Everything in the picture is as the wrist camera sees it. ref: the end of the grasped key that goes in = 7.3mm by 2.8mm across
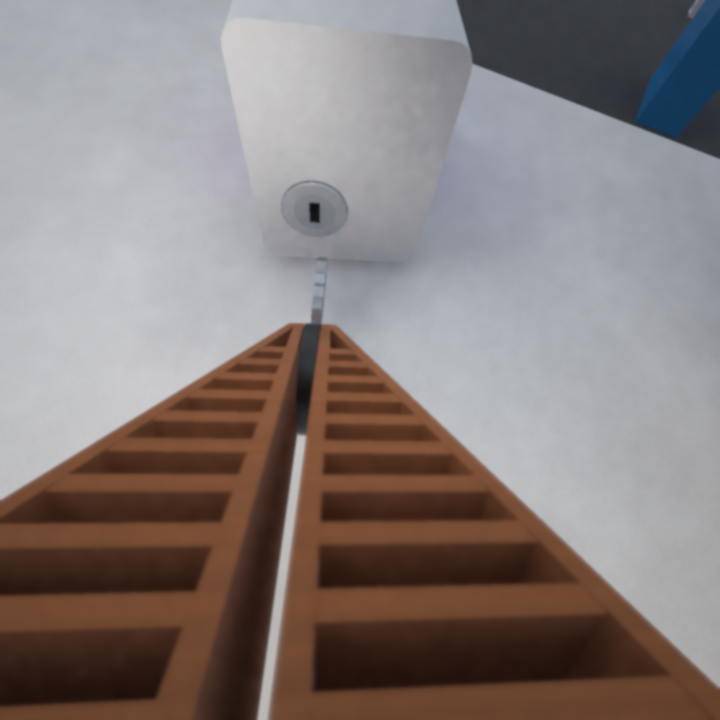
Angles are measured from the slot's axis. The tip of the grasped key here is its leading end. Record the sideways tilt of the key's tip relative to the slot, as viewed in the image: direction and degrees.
Right, 2.2°
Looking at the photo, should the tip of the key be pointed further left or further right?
It should be pointed further left.
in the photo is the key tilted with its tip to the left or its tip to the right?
right
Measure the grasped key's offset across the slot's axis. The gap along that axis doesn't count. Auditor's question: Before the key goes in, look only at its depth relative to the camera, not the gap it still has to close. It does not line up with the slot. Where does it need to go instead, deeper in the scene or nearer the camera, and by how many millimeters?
Nearer the camera, 2 mm
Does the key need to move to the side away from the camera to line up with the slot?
No
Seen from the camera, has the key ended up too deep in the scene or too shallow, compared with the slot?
Too deep
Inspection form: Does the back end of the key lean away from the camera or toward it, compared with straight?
The back end leans 2.0° toward the camera.
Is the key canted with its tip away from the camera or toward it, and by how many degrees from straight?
Tip away from the camera, 2.0°
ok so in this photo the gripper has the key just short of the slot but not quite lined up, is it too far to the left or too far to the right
too far to the right
